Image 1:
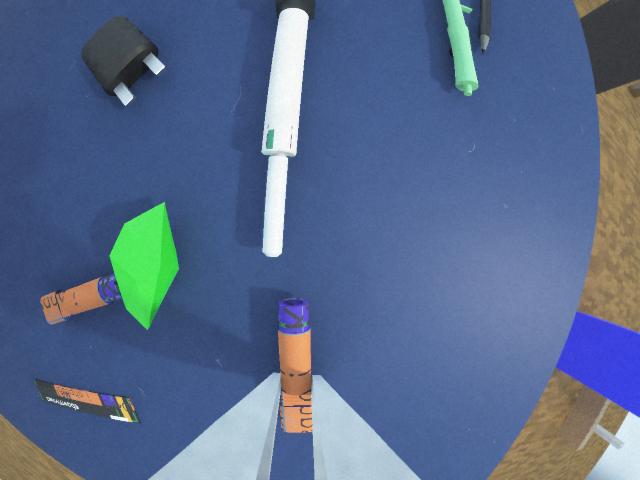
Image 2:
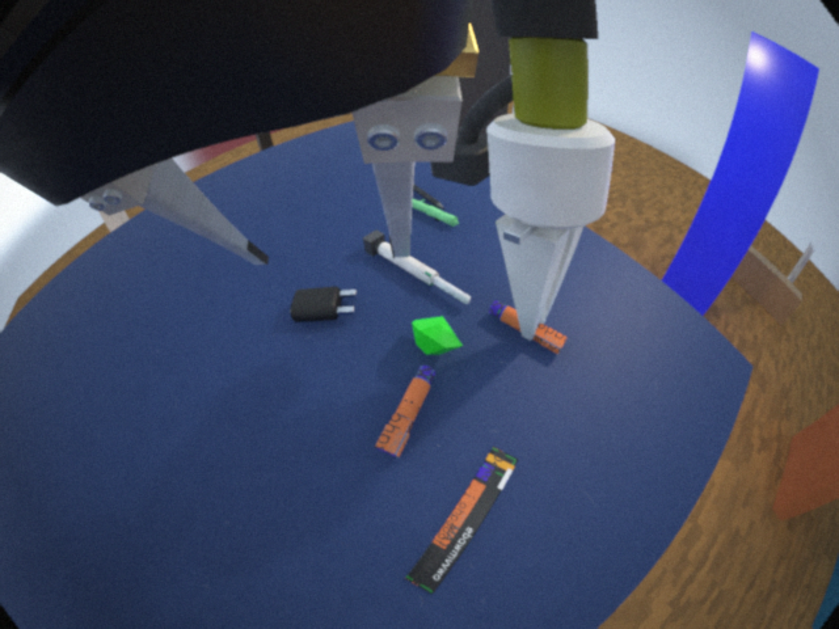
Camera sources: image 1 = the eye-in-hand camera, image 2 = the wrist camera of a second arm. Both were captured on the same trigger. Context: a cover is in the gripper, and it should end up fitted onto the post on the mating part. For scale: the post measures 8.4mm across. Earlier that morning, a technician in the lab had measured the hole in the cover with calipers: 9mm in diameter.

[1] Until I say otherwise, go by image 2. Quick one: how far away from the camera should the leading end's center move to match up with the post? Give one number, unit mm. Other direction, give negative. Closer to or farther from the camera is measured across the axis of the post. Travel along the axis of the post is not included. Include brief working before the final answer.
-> Image 2: leading end at (492, 306), post at (469, 301)
Image 1: leading end at (293, 302), post at (272, 256)
Let g be the gap along the axis, d the offset away from image 2's camera, and s the offset downward in image 2
s ≈ -7.3 mm
In image 2 it looks 21.4 mm out along the axis: 0.93 g + 0.38 d + 0.01 s = 21.4
In image 1 it looks 10.2 mm across the axis (right is positive): 0.68 d - 0.73 s = 10.2
Solving: g = 20.2 mm, d = 7.2 mm
So: -7.2

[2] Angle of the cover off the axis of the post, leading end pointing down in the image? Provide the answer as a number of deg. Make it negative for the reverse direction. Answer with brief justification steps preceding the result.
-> Leading end at (492, 306)
50 mm back along its center line: (539, 332)
If it were straight, that would be at (537, 335)
The difference has a component of 3.3 px up in the image
At about 1.13 px/mm, that's 3.3 / 1.13 = 2.9 mm
Its back end leans asin(2.9 / 50) = 3° that way, so its leading end points down in the image
So: 3

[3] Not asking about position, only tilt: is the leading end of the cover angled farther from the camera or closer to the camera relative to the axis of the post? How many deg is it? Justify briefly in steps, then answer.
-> If it were straight, the cover would be seen about 72° from end-on
It's seen about 75° from end-on
Its back end leans 75 - 72 = 3° farther from the camera, so its leading end points closer to the camera
So: Closer, 3 deg

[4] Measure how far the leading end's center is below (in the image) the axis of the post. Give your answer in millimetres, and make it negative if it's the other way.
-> -7.3
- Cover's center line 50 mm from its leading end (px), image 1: (296, 394)
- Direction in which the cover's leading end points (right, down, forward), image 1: [-0.01, -1.00, -0.09]
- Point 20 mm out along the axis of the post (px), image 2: (486, 312)
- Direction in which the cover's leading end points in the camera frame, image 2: [-0.77, -0.47, 0.43]
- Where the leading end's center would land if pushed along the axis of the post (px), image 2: (475, 296)
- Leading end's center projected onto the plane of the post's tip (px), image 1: (295, 257)

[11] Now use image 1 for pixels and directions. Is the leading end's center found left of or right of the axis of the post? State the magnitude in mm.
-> Right, 10.2 mm
